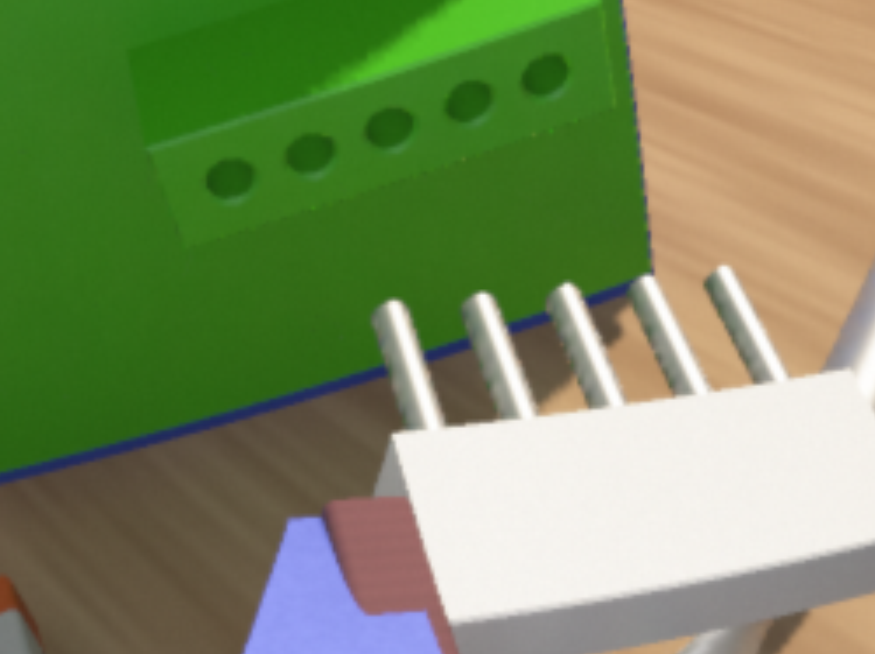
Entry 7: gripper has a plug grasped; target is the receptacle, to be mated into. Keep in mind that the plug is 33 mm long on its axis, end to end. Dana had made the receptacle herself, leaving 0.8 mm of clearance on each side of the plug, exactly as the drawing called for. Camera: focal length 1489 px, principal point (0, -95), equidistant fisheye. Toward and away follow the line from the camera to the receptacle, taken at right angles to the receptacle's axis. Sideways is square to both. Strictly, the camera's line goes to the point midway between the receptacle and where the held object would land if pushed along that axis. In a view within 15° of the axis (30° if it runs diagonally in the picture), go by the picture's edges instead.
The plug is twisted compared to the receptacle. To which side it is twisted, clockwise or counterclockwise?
Clockwise
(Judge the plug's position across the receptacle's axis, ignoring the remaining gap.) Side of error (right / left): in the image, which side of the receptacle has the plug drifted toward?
Right
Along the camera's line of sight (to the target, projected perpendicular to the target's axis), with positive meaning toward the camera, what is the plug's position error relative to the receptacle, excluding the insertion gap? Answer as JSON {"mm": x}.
{"mm": -9}
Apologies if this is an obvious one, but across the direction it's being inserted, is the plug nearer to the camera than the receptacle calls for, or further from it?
further
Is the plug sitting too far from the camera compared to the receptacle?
Yes
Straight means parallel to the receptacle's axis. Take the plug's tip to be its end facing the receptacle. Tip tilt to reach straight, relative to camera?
6° away from the camera.
